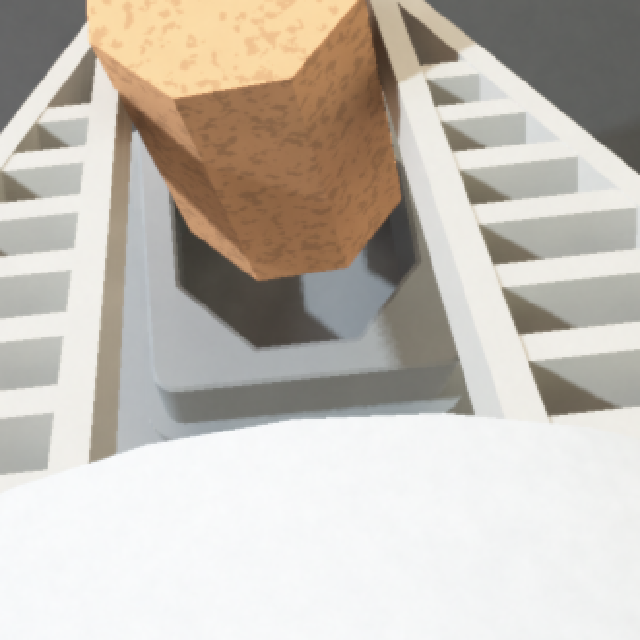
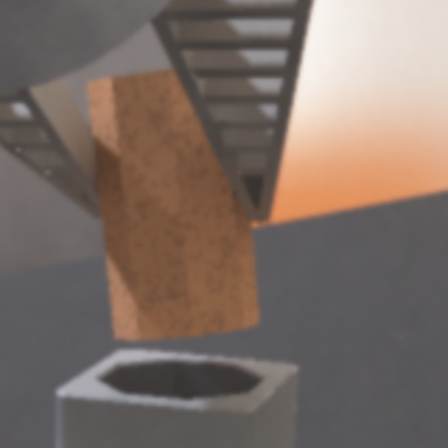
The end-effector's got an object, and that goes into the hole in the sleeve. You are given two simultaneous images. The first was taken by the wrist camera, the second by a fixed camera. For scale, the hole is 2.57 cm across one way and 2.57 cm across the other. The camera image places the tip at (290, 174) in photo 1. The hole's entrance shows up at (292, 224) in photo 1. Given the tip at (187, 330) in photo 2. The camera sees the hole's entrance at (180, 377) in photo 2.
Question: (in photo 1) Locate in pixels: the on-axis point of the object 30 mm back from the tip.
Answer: (240, 29)
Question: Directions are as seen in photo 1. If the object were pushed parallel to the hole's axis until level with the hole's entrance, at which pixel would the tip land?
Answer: (289, 198)
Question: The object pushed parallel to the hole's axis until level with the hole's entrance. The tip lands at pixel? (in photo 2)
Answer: (186, 373)
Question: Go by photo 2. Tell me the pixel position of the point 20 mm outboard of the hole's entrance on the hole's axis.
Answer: (182, 253)
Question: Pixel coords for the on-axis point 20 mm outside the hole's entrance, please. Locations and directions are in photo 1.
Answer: (295, 156)
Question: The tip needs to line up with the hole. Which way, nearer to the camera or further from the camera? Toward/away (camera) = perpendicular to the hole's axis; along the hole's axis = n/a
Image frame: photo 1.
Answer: nearer
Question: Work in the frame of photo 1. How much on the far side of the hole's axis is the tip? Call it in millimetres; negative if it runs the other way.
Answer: 3
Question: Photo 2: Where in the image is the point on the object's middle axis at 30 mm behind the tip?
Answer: (169, 138)
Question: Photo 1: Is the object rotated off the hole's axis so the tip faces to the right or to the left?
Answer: right
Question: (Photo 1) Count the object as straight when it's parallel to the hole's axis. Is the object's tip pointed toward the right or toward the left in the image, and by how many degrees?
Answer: Toward the right, 9.2°
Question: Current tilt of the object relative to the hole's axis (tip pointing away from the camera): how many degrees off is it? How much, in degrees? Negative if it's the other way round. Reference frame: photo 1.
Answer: -3.6
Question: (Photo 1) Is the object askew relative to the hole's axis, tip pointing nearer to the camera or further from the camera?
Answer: nearer
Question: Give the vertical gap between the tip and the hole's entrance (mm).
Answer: 7 mm
